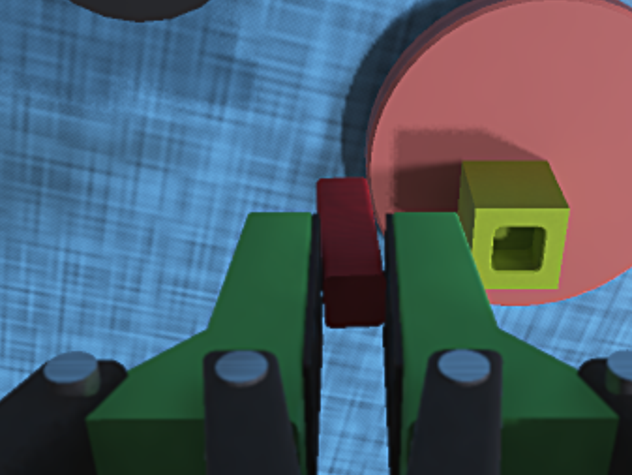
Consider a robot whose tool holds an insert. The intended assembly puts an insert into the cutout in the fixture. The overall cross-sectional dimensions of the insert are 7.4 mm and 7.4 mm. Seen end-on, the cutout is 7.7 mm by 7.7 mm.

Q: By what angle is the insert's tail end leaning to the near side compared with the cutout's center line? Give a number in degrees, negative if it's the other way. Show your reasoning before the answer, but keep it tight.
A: Tip at x=341, y=201
20 mm back along its center line: x=350, y=271
If it were straight, that would be at x=344, y=273
The difference has a component of 0.7 px to the near side
At about 6.79 px/mm, that's 0.7 / 6.79 = 0.1 mm
Its tail end leans asin(0.1 / 20) = 0° that way
=> 0
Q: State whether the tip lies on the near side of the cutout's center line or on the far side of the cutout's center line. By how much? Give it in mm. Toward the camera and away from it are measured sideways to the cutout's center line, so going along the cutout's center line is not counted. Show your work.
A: Tip at x=341, y=201, cutout at x=517, y=249
Gap along the axis ≈ 1.6 mm
Pushed straight in, it lands at x=341, y=196
Its miss has a component of 87.7 px to the near side
Scale that way ≈ 5.89 px/mm
Offset = 87.7 / 5.89 = 14.9 mm
=> near side, 14.9 mm
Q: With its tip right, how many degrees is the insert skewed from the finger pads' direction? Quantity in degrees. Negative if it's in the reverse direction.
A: -4
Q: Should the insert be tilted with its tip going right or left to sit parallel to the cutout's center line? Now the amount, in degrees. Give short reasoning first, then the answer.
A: Tip at x=341, y=201
20 mm back along its center line: x=350, y=271
If it were straight, that would be at x=344, y=273
The difference has a component of 7.0 px right
At about 7.86 px/mm, that's 7.0 / 7.86 = 0.9 mm
Its tail end leans asin(0.9 / 20) = 3° that way, so its tip points left
=> right, 3 deg
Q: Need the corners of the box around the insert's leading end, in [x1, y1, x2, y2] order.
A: [315, 176, 367, 225]
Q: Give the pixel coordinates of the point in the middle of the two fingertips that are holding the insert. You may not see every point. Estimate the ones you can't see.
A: x=352, y=279
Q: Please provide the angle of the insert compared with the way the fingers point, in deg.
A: 4 deg
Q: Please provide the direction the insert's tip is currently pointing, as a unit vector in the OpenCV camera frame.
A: [-0.07, -0.54, 0.84]
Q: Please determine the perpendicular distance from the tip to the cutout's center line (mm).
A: 28.3 mm
